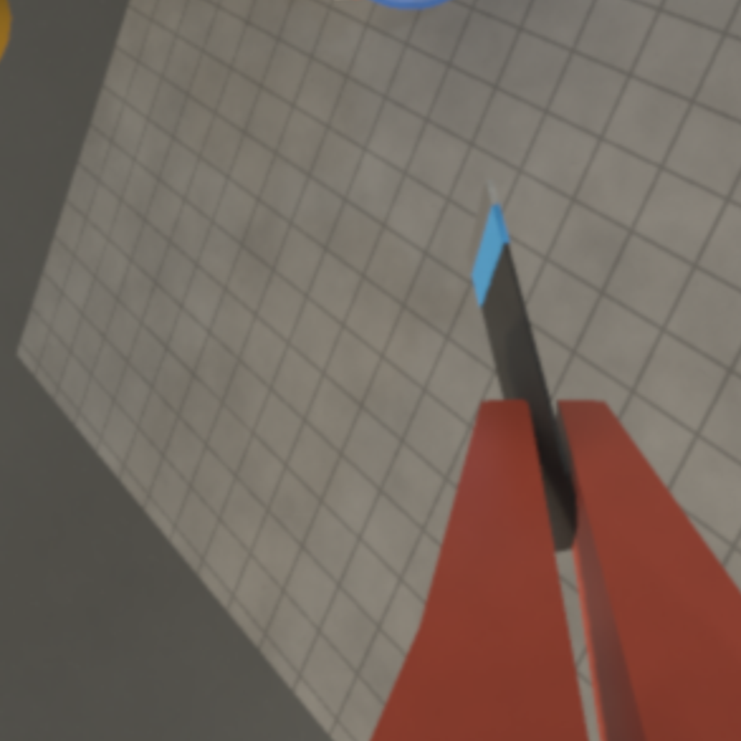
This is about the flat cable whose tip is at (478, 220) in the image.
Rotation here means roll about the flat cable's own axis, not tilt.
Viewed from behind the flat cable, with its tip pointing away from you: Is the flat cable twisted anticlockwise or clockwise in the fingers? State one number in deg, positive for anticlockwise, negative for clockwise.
-5
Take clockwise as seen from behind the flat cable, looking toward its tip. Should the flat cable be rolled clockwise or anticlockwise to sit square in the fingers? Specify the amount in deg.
Anticlockwise, 5°
